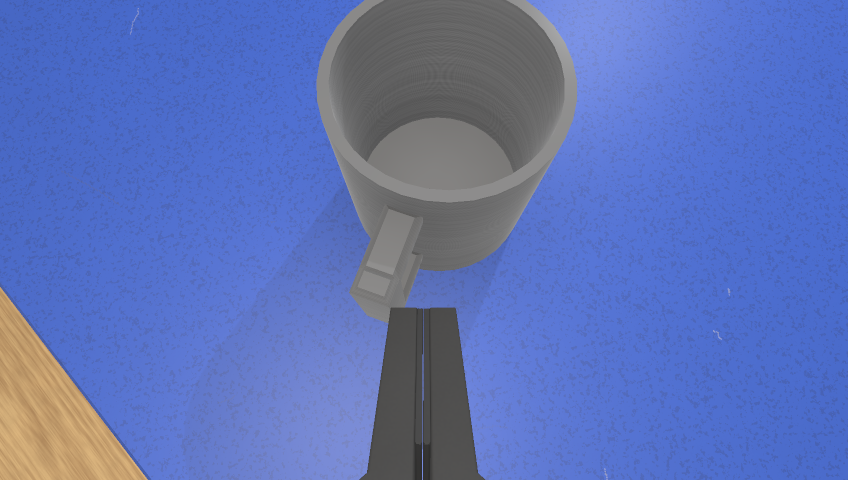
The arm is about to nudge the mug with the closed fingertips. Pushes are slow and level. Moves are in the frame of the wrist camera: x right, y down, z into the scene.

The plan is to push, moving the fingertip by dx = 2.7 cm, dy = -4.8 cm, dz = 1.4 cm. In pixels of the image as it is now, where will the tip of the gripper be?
(506, 171)

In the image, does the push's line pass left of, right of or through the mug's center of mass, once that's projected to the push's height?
Right of it

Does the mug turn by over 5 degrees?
Yes

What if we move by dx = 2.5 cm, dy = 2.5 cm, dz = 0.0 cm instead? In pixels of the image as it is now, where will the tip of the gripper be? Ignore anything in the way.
(509, 412)

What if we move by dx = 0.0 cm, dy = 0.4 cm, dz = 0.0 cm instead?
(423, 340)
